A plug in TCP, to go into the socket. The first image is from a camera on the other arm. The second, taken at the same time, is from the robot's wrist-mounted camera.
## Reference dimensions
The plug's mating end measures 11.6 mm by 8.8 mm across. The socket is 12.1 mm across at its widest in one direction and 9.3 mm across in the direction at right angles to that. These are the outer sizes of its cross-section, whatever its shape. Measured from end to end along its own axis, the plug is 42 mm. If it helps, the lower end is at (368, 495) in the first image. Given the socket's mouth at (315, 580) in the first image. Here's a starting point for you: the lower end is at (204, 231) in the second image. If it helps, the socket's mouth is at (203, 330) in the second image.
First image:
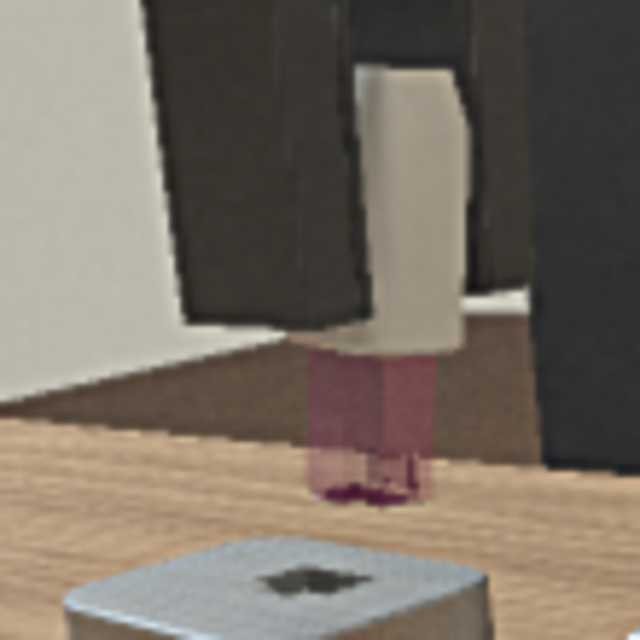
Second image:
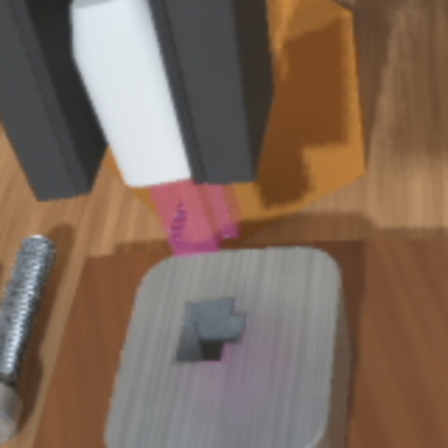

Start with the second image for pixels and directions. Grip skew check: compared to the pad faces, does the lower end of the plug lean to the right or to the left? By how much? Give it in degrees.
6 deg right

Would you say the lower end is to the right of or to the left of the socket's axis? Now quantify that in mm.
4.1 mm right

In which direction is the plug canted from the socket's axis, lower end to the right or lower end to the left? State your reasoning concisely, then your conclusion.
Lower end at (204, 231)
30 mm back along its center line: (143, 59)
If it were straight, that would be at (161, 65)
The difference has a component of 16.3 px to the left
At about 7.9 px/mm, that's 16.3 / 7.9 = 2.1 mm
Its back end leans asin(2.1 / 30) = 4° that way, so its lower end points to the right
Final answer: Right

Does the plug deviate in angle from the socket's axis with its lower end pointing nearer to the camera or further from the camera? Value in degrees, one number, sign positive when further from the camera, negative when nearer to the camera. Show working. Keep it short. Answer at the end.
If it were straight, the plug would be seen about 49° from end-on
It's seen about 55° from end-on
Its back end leans 55 - 49 = 6° further from the camera, so its lower end points nearer to the camera
Final answer: -6

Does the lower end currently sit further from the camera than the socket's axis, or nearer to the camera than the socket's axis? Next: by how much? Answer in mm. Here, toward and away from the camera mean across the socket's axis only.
10.0 mm further

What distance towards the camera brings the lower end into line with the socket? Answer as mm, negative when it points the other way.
10.0
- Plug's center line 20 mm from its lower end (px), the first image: (372, 294)
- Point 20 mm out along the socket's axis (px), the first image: (293, 390)
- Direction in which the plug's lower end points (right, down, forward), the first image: [-0.05, 0.99, 0.12]
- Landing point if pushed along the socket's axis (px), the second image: (216, 278)
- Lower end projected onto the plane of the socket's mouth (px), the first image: (379, 594)

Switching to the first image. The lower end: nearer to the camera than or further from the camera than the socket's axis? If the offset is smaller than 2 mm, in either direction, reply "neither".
Nearer

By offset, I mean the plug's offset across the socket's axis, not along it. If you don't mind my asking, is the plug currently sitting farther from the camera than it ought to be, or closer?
closer
